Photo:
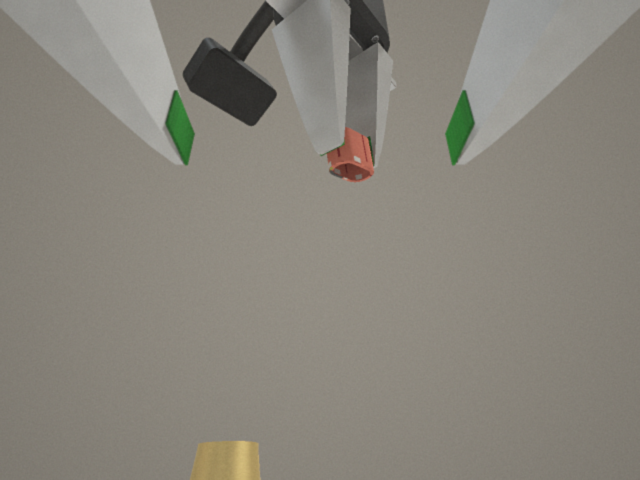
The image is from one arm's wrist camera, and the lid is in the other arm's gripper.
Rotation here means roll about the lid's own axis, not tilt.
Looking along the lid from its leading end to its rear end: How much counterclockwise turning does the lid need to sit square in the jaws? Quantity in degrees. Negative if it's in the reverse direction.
-7
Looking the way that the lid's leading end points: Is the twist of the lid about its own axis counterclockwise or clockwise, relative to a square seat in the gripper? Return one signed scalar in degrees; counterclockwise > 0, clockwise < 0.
-7
